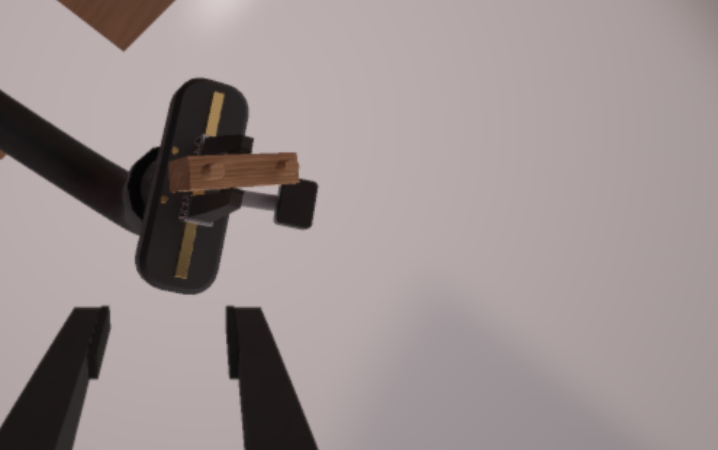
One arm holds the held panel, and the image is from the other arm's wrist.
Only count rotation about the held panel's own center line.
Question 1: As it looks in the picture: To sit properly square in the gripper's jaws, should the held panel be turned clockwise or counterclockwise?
clockwise
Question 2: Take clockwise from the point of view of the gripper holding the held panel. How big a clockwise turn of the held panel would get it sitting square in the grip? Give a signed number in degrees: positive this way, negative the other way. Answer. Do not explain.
-17
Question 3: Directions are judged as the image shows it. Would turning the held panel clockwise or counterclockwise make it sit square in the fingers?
clockwise
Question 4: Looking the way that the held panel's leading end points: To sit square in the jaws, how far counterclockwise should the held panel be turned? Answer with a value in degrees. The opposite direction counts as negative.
17
